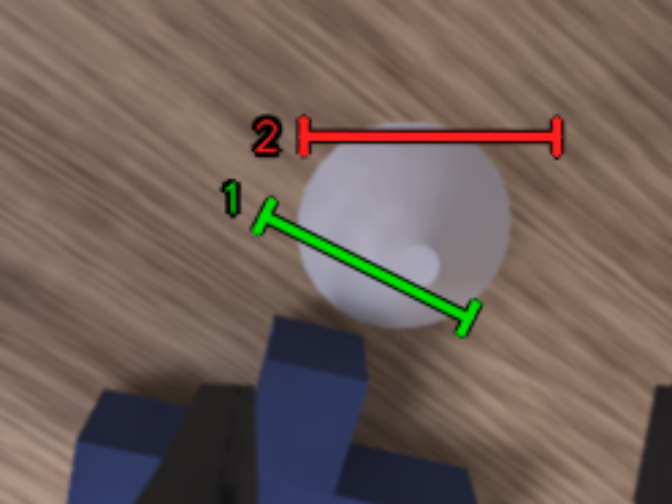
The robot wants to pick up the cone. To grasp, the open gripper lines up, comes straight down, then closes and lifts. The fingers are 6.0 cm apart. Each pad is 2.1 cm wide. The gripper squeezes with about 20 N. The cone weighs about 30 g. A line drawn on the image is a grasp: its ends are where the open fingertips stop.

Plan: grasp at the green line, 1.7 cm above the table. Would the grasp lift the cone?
No
